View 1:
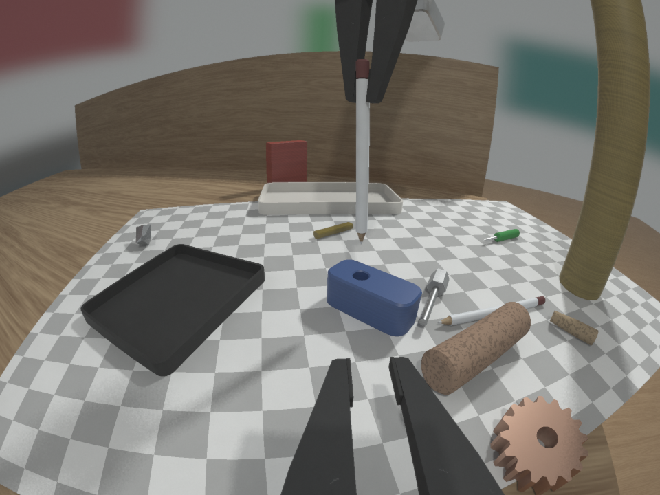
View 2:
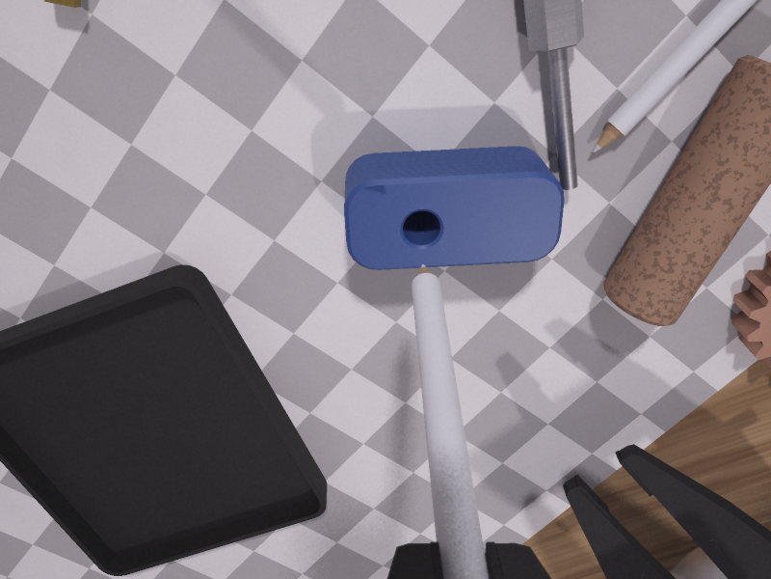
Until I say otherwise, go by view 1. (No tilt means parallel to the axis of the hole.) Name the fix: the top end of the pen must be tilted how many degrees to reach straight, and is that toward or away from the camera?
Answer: 3 degrees away from the camera

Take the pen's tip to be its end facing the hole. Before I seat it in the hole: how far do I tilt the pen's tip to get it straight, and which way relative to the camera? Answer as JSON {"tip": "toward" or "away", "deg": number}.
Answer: {"tip": "toward", "deg": 3}

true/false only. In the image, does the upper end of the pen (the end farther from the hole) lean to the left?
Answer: true

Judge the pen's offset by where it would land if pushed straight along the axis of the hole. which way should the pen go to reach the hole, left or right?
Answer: right

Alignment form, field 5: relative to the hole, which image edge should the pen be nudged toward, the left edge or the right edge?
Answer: Right edge

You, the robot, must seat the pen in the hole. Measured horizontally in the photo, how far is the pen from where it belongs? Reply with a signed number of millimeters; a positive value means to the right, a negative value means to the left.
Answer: -1.7 mm

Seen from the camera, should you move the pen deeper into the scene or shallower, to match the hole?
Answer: Shallower
